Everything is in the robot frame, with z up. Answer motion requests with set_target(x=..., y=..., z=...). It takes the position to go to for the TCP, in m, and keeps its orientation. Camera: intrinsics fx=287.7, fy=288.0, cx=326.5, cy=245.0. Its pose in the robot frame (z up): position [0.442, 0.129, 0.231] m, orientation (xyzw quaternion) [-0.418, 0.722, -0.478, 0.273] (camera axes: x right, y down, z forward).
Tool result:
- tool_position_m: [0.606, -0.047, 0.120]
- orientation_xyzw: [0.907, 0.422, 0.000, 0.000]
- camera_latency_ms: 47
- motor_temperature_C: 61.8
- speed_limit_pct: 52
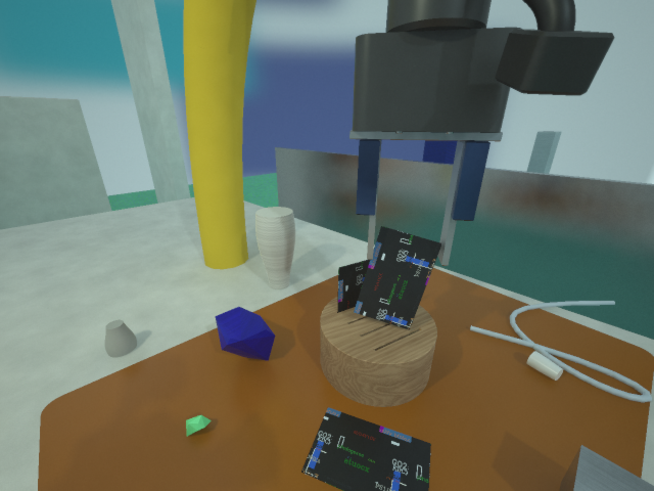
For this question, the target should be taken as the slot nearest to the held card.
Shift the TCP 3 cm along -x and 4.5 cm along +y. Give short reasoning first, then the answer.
Now at [0.606, -0.047, 0.120]
Move by [-0.030, 0.045, 0.000]
x: 0.606 - 0.030 = 0.576
y: -0.047 + 0.045 = -0.002
z: 0.120 + 0.000 = 0.120
Final answer: set_target(x=0.576, y=-0.002, z=0.120)
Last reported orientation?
[0.907, 0.422, 0.000, 0.000]
